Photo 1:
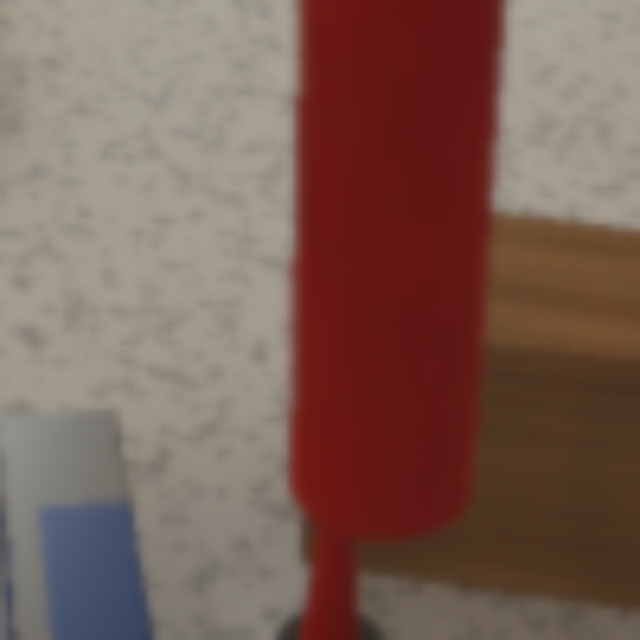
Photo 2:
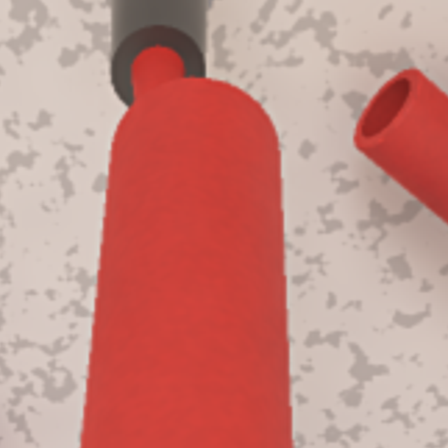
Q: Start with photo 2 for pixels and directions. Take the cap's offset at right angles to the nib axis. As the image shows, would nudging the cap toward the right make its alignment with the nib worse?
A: Yes
